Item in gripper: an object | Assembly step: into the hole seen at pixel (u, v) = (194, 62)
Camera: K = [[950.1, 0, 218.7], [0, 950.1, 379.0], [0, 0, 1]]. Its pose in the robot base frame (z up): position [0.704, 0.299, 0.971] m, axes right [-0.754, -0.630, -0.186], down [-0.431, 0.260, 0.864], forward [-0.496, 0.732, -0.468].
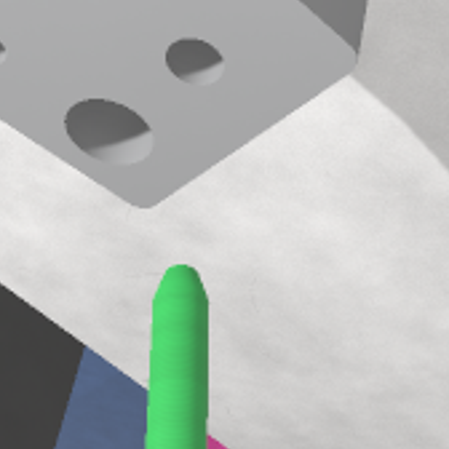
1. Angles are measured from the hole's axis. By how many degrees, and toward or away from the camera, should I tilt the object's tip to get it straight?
4 degrees, toward the camera.

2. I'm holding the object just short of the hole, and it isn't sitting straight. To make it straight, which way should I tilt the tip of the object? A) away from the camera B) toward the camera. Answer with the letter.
B

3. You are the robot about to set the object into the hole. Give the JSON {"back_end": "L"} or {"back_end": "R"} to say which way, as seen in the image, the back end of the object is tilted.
{"back_end": "R"}

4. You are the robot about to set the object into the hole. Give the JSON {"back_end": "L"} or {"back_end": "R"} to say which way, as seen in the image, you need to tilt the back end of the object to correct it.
{"back_end": "L"}

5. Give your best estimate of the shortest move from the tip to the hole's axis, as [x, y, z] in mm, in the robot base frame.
[11.8, -8.0, 0.0]

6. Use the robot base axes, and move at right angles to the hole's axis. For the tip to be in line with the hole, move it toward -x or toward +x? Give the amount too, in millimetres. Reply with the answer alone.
+x, 11.8 mm

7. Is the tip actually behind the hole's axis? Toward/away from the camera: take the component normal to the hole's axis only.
Yes

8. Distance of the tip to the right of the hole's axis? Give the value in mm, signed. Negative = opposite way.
+6.6

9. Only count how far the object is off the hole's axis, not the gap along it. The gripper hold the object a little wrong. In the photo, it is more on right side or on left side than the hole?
Right side

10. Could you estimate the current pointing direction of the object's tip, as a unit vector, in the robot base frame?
[0.12, 0.14, -0.98]

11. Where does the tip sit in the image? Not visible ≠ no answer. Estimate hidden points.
[181, 274]

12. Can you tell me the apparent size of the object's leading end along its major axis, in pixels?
34 px

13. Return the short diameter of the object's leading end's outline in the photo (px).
20 px

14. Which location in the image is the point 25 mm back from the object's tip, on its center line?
[177, 415]

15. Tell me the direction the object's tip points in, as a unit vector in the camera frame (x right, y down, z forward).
[0.00, -0.86, 0.51]

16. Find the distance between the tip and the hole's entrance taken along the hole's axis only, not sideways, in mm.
31.4 mm

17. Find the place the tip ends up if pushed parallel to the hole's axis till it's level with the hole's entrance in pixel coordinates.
[219, 126]

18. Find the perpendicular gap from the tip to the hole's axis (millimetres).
14.3 mm
